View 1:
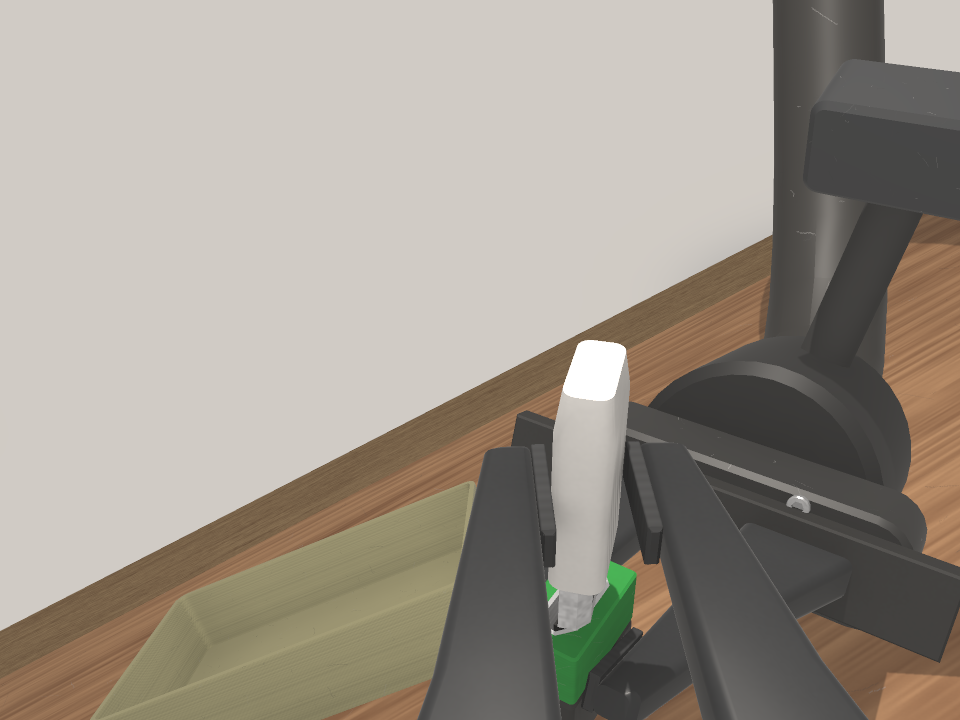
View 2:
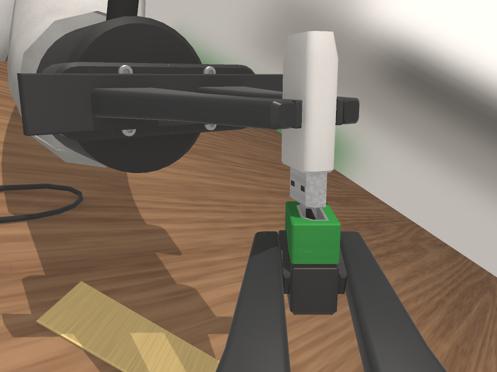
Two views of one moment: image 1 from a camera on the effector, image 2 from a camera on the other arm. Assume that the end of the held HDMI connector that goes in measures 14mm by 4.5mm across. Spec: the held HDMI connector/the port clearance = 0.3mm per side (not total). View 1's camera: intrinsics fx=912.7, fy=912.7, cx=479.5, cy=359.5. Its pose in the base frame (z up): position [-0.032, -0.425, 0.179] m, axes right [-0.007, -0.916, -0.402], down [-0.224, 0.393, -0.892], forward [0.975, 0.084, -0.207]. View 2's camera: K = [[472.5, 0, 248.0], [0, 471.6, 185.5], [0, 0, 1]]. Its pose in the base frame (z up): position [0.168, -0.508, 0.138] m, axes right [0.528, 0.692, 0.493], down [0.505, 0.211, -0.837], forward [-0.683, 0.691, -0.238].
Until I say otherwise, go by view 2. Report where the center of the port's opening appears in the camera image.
(311, 211)
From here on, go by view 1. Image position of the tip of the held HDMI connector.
(581, 595)
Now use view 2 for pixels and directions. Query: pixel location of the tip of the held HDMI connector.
(305, 201)
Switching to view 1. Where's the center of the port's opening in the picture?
(575, 598)
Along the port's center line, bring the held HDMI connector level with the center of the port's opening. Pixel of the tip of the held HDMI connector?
(580, 606)
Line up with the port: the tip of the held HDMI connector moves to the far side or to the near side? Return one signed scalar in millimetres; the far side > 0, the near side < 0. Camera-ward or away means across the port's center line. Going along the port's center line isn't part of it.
1.5
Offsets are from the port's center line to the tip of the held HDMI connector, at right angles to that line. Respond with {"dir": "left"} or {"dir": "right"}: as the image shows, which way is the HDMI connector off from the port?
{"dir": "right"}
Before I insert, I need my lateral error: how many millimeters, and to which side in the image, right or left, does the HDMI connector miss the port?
0.9 mm, right
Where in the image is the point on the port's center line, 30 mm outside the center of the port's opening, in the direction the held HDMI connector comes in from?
(584, 444)
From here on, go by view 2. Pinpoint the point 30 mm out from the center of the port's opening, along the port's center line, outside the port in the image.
(314, 91)
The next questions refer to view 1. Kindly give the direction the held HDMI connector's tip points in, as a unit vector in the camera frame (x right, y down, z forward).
[0.02, 0.84, 0.54]
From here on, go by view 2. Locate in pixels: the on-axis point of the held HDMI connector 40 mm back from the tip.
(309, 38)
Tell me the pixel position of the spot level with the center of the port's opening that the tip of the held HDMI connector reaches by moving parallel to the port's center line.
(305, 210)
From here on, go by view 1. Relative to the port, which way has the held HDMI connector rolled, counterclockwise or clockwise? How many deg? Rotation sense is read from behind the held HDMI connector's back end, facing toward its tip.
counterclockwise, 18 degrees
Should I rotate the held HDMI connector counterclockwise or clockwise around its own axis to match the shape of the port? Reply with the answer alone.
clockwise
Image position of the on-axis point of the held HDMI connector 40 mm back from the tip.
(595, 376)
